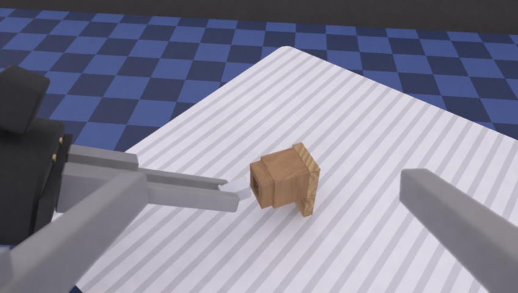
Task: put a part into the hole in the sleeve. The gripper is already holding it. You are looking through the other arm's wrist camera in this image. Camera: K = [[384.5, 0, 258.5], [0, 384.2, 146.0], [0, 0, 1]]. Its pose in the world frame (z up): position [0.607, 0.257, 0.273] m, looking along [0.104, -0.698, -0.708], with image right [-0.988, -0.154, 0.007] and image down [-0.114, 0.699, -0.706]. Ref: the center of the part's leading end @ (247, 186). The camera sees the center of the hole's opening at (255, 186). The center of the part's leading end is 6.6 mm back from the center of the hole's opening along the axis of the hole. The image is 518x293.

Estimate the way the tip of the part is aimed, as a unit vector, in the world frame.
[-0.82, -0.58, 0.05]

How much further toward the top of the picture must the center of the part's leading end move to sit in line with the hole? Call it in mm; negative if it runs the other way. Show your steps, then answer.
Tip at (247, 186), hole at (255, 186)
Gap along the axis ≈ 6.6 mm
Pushed straight in, it lands at (255, 184)
Its miss has a component of 2.3 px toward the top of the picture
Scale that way ≈ 1.31 px/mm
Offset = 2.3 / 1.31 = 1.8 mm
So: -1.8

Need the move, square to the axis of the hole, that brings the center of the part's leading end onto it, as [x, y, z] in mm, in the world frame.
[-0.1, 0.1, -2.8]

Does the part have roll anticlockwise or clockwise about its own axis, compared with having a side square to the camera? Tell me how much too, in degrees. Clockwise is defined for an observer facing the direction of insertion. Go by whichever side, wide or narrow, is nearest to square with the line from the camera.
34 degrees anticlockwise

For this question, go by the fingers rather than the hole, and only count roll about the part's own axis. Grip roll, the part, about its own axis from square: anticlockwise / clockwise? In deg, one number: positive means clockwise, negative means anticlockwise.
26

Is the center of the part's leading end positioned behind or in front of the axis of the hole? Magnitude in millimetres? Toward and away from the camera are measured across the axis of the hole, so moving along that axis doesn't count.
Unclear from this view: probably between 7.0 mm in front and 8.0 mm behind. I'd look again from closer, or from another side.

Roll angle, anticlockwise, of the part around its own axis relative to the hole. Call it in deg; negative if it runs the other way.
-2

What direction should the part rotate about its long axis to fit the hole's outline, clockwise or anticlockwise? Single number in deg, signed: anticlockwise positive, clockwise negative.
2

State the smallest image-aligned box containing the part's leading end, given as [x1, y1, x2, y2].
[244, 175, 251, 197]

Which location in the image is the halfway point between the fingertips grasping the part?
(232, 195)

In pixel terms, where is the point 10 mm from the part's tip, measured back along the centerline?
(235, 191)

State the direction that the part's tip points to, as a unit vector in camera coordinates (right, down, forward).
[0.89, -0.34, 0.28]

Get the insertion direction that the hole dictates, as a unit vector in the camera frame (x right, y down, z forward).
[0.93, -0.26, 0.27]

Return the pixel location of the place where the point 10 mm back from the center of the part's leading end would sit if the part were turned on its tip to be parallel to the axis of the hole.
(235, 190)
